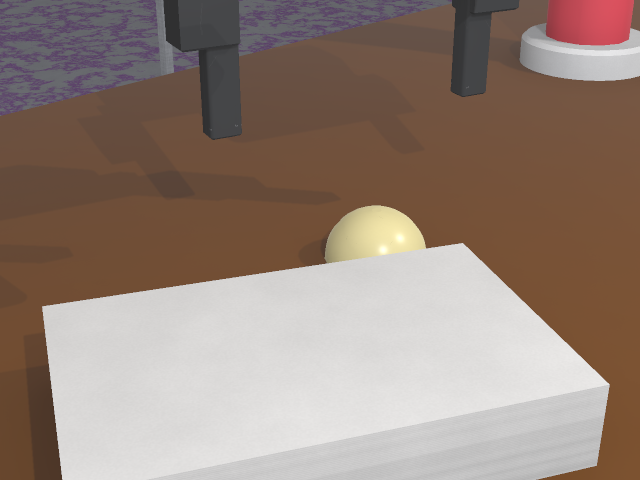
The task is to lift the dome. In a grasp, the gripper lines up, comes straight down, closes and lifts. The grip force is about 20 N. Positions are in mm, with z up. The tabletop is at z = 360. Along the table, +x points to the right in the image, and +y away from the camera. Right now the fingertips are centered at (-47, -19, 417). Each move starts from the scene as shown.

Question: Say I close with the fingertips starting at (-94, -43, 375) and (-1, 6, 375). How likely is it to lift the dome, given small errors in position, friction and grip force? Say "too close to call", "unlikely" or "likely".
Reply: unlikely

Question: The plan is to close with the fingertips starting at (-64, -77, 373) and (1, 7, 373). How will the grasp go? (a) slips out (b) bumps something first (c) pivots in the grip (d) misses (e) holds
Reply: a

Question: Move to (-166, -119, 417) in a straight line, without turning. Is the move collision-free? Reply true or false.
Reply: true
